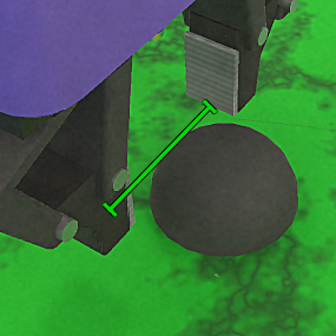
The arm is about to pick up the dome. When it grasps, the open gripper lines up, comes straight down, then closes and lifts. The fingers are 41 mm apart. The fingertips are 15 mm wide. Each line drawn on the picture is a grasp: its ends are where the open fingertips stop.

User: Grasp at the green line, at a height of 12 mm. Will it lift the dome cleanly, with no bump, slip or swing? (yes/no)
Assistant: no
